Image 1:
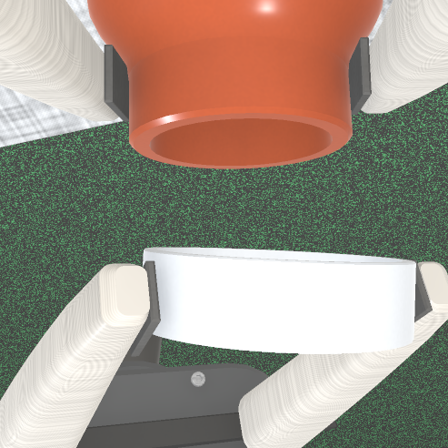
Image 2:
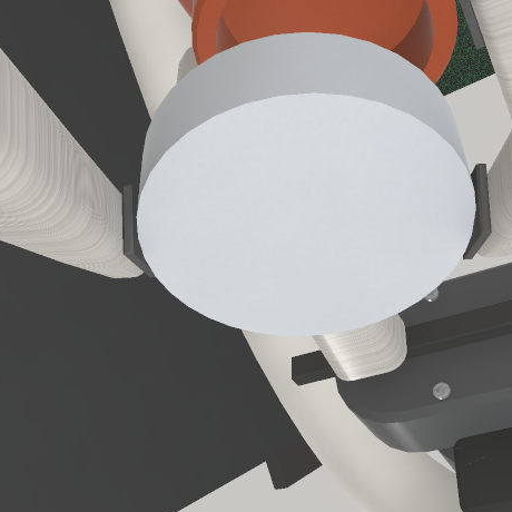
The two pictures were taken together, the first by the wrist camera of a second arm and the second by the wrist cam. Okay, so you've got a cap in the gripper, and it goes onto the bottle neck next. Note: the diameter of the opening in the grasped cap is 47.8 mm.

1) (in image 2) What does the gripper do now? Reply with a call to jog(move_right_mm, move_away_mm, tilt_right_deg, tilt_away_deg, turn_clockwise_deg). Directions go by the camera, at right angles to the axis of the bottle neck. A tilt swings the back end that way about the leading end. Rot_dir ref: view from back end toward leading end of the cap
jog(4.9, -5.6, -2, 9, 0)
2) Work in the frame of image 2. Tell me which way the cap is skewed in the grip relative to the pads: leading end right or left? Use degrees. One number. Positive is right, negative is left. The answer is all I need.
-2
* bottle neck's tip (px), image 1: [241, 145]
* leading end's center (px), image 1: [278, 254]
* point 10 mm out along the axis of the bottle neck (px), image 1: [243, 192]
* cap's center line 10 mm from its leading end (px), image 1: [276, 305]
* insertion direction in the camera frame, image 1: [-0.04, -0.98, 0.20]
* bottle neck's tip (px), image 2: [325, 47]
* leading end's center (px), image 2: [303, 173]
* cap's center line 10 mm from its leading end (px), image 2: [306, 215]
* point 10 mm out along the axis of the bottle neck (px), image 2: [327, 89]
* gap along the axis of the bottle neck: 23.2 mm
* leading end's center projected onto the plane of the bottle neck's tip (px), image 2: [299, 73]
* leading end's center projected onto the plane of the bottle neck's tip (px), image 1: [273, 140]
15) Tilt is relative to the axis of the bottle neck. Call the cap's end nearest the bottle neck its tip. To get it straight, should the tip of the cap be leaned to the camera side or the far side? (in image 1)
Lean it 7° to the far side.
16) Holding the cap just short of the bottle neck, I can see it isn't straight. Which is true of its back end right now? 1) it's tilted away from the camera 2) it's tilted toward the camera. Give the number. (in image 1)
1
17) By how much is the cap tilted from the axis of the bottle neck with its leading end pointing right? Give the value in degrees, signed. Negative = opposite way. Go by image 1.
5
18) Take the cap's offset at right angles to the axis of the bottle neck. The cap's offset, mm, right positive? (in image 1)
6.7 mm
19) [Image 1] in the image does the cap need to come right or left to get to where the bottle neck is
left
